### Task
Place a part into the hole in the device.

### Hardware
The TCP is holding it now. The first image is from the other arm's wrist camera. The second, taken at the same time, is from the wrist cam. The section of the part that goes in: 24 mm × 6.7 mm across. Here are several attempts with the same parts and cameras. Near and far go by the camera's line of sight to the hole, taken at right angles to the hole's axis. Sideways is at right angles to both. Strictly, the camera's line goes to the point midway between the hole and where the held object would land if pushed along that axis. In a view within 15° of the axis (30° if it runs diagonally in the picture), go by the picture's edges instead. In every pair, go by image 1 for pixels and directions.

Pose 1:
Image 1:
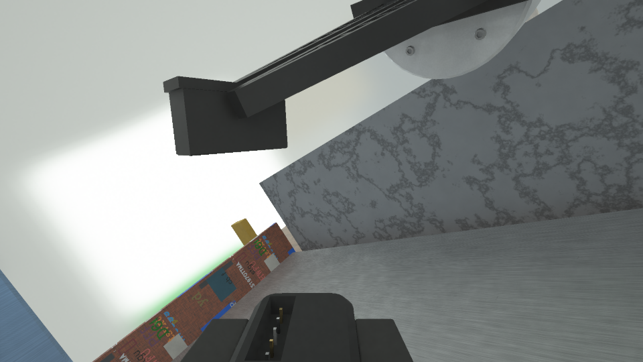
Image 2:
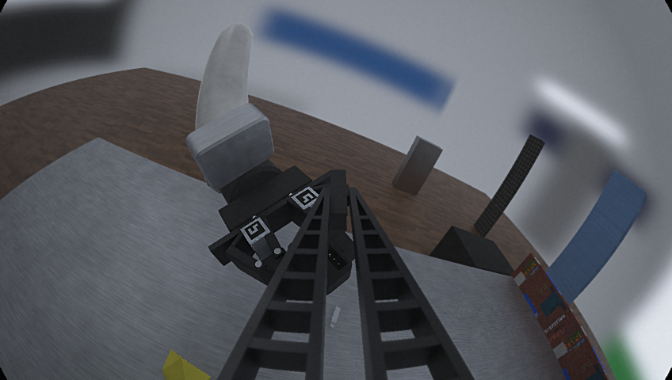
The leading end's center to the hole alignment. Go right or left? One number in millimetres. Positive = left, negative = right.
-6.3

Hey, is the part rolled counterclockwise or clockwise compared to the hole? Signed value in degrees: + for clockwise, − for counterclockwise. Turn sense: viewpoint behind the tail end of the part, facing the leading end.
41

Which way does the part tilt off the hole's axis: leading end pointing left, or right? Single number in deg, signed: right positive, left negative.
1

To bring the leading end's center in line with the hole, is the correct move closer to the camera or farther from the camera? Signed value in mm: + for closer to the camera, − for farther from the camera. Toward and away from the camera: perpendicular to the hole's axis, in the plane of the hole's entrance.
1.7

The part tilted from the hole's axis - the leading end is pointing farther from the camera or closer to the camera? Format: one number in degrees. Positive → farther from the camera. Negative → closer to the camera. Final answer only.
1

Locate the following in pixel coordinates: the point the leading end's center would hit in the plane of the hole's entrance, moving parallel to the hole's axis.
(248,322)

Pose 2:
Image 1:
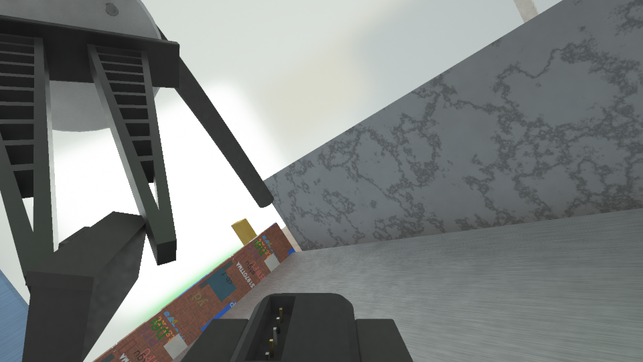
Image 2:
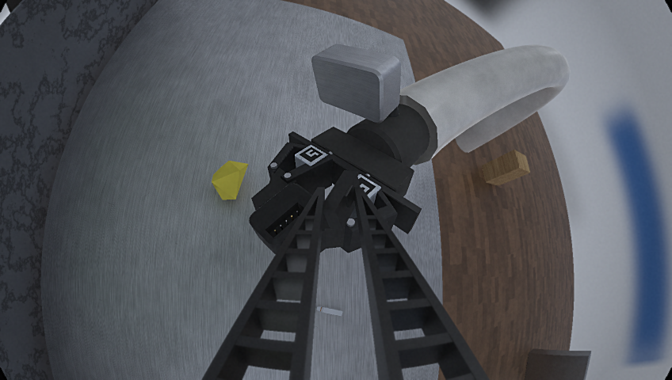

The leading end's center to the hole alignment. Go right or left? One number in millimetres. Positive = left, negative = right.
-33.3

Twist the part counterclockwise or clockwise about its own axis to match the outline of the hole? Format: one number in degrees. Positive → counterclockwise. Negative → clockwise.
-17

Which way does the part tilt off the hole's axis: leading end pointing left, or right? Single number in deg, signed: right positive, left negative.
-14

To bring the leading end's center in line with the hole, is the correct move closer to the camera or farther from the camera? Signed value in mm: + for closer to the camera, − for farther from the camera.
-4.4

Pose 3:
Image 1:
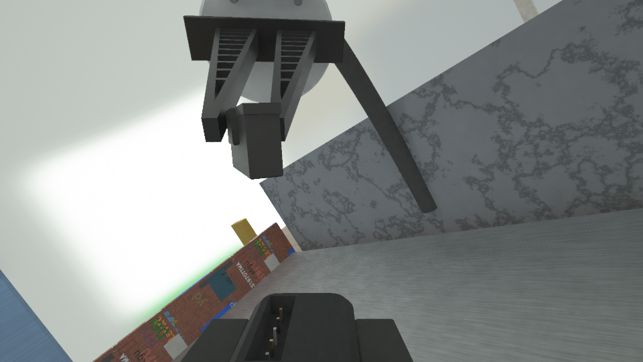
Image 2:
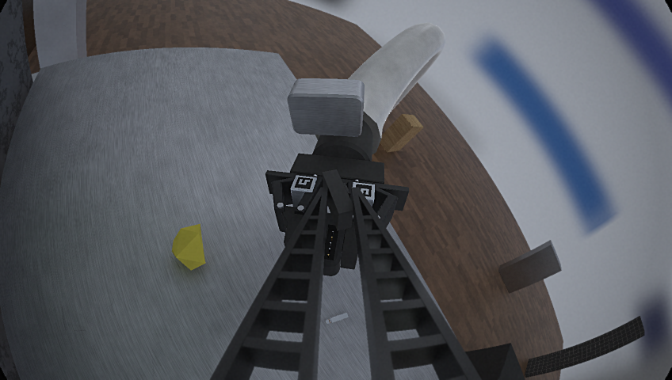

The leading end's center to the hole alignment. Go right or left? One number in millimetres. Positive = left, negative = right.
-2.8

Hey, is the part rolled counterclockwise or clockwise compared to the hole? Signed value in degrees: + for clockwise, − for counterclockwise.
-26

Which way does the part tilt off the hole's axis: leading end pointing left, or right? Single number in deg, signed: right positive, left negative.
2

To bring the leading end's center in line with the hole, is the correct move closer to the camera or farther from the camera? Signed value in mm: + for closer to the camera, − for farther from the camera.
2.6

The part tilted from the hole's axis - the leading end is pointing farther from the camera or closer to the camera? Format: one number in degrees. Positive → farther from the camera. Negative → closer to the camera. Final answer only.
2

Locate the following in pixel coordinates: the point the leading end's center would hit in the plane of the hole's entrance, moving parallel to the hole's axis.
(262,318)
